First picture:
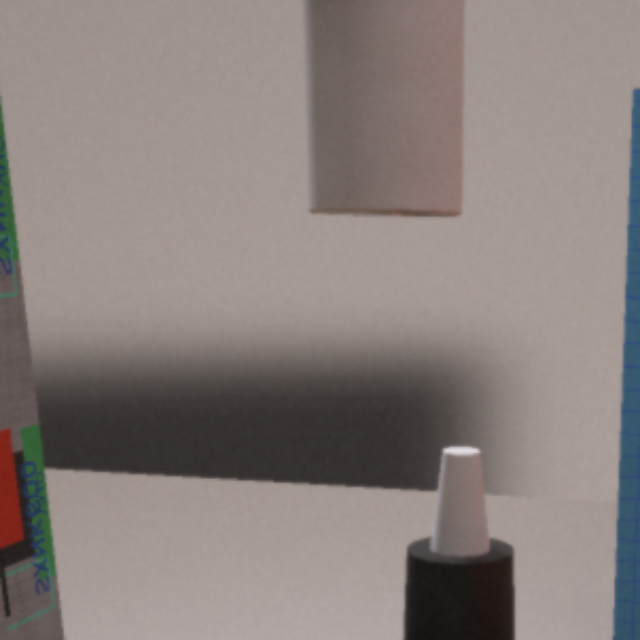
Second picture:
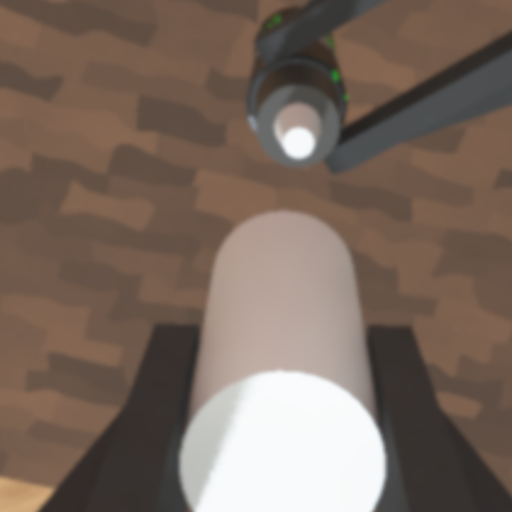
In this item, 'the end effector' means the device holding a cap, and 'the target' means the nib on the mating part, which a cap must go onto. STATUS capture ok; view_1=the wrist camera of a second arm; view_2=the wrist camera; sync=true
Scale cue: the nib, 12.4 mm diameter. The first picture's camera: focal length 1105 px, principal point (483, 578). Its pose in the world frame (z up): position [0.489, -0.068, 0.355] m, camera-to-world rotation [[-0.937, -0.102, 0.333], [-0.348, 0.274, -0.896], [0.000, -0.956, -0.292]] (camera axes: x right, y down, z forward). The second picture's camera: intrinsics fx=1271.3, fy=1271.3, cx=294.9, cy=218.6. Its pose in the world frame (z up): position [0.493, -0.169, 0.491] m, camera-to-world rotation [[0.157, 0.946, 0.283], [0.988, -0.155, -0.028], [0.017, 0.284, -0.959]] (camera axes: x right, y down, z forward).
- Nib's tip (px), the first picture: (461, 450)
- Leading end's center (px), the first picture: (385, 214)
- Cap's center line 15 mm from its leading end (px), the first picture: (384, 52)
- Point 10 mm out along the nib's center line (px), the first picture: (462, 350)
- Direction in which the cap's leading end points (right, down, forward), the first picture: [-0.02, 0.96, 0.29]
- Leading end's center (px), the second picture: (283, 278)
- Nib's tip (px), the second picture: (298, 143)
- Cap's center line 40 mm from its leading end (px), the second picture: (282, 434)
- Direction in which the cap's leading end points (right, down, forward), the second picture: [-0.01, -0.27, 0.96]
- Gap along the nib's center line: 23 mm
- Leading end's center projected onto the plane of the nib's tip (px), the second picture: (284, 222)
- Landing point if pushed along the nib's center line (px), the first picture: (387, 438)
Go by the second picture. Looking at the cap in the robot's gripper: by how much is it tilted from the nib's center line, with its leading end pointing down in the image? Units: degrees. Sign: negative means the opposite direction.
0
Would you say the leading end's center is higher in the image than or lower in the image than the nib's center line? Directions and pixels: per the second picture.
Lower
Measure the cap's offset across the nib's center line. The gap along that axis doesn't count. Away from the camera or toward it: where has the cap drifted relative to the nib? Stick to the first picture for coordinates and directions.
Away from it
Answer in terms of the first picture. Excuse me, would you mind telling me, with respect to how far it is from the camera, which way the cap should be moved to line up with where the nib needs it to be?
Nearer the camera
